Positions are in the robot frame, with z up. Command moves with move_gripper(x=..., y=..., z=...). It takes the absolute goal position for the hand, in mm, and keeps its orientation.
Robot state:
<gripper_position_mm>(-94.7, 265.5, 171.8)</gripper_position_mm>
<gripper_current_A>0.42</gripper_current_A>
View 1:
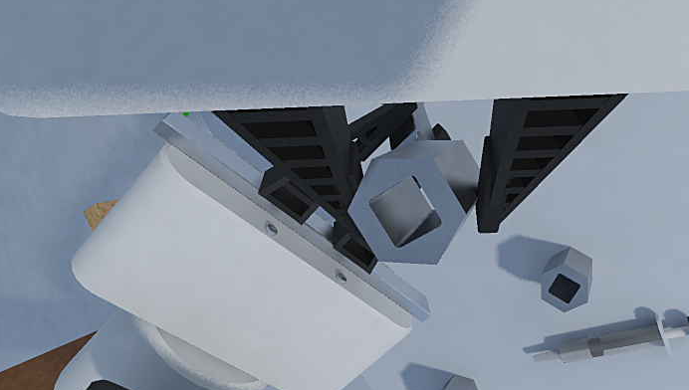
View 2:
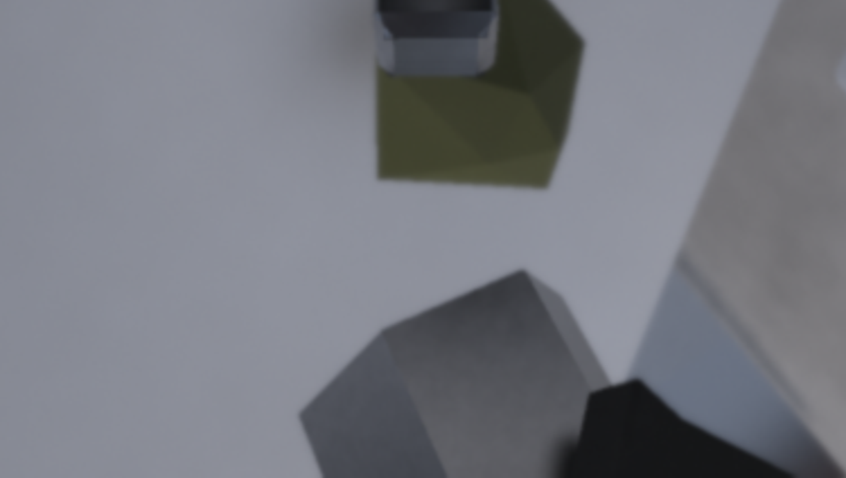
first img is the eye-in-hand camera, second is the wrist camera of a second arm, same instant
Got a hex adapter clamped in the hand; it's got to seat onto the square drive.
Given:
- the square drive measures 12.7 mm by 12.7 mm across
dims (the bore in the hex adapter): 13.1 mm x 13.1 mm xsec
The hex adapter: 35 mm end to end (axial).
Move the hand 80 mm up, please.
move_gripper(x=-94.7, y=265.5, z=251.8)
